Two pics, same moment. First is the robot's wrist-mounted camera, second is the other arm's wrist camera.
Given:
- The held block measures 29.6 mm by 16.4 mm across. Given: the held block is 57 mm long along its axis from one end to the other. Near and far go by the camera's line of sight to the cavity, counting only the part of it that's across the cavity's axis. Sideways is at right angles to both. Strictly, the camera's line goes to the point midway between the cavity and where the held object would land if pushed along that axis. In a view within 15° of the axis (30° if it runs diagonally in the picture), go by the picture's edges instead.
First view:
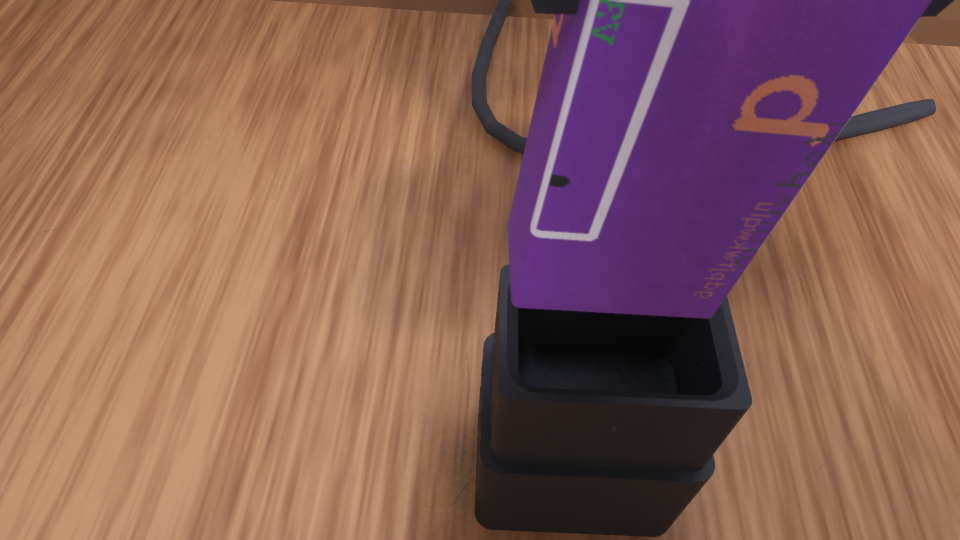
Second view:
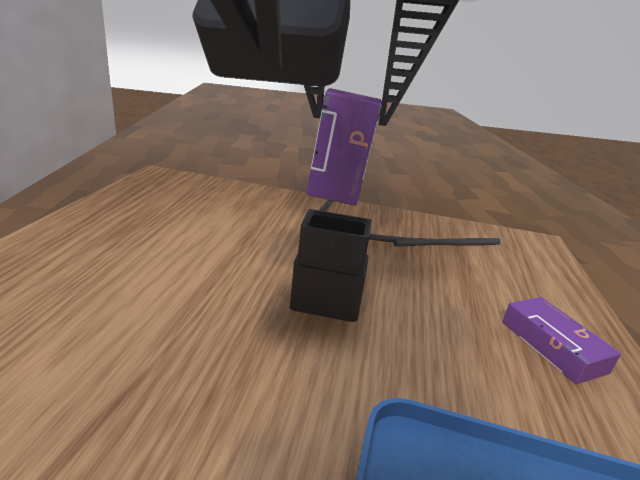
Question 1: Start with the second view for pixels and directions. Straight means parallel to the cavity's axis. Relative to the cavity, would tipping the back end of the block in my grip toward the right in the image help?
No
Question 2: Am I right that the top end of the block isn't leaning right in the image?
No
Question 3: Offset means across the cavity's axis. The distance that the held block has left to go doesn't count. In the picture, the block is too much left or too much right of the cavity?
Too much left
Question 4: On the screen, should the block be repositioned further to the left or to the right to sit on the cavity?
It should be repositioned further to the right.
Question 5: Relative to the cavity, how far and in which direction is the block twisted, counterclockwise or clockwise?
It's twisted 3° counterclockwise.
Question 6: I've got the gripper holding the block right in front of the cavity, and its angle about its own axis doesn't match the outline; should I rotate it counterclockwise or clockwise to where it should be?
Rotate it 3° clockwise.
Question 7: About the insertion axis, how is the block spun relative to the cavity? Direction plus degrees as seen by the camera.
CCW 3°
